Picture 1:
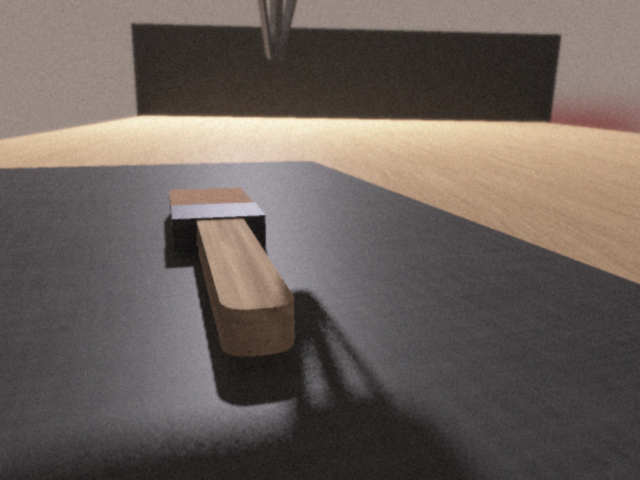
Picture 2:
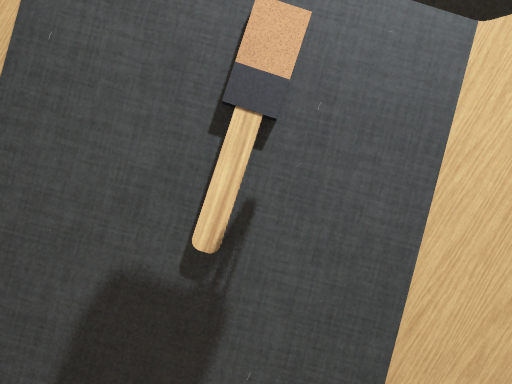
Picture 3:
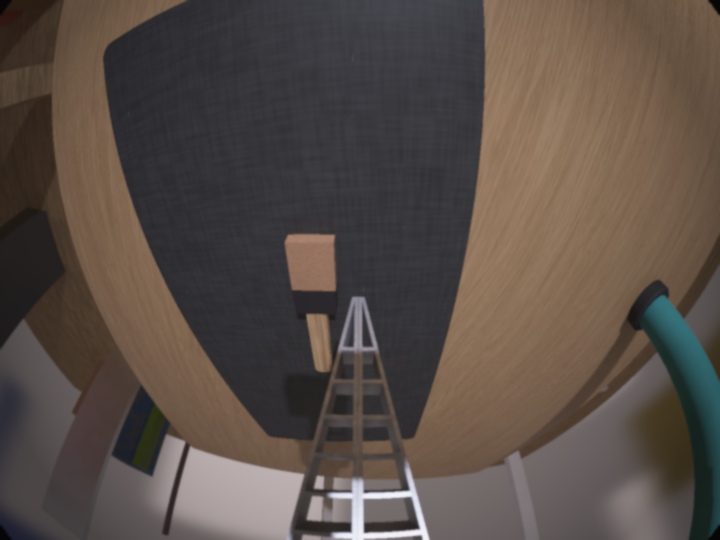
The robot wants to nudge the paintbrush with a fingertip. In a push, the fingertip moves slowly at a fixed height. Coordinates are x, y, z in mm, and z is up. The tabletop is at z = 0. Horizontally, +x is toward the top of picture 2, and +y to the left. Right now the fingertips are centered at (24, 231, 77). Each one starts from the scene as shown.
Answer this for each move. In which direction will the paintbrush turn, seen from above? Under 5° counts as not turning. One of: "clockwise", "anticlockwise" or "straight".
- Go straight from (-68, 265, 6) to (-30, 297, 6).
clockwise
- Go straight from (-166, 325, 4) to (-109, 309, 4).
straight
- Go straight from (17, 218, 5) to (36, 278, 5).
anticlockwise
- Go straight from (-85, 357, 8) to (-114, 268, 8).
anticlockwise
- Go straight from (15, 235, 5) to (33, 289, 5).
anticlockwise
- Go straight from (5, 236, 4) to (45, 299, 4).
anticlockwise
